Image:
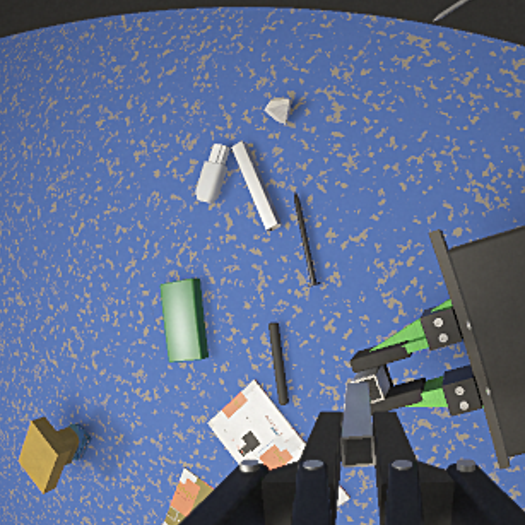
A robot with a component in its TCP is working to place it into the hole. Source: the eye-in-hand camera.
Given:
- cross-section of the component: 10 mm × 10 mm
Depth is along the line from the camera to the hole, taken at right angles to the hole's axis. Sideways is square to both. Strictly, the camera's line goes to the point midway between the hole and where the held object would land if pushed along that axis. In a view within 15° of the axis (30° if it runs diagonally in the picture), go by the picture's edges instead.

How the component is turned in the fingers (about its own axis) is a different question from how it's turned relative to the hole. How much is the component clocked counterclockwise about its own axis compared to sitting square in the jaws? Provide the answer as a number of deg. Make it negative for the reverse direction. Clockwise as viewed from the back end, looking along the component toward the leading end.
4

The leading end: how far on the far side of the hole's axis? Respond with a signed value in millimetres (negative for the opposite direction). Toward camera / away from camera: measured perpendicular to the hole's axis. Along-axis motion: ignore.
-5.3

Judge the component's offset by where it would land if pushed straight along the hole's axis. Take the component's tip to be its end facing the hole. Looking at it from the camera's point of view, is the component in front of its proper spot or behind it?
front

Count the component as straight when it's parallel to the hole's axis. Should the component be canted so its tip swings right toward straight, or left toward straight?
Right

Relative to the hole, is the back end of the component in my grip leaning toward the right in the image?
Yes

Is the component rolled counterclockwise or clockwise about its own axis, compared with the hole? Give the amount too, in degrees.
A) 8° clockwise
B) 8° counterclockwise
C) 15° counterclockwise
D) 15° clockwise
D

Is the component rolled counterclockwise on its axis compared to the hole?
No

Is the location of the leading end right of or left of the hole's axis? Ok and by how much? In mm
3.2 mm left

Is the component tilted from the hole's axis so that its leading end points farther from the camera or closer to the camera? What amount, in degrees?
10° farther

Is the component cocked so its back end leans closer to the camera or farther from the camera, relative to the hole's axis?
Closer
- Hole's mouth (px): (367, 390)
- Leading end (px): (357, 393)
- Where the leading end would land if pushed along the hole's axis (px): (366, 379)
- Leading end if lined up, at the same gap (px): (358, 406)
